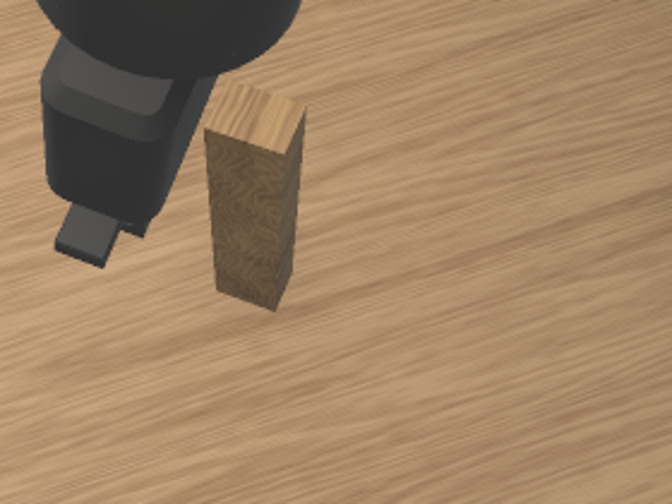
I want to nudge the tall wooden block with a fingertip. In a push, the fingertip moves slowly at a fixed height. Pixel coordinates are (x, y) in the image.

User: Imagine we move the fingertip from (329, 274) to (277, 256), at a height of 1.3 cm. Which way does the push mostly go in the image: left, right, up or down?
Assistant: left

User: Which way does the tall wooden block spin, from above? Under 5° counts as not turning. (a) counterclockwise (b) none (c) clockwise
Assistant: a
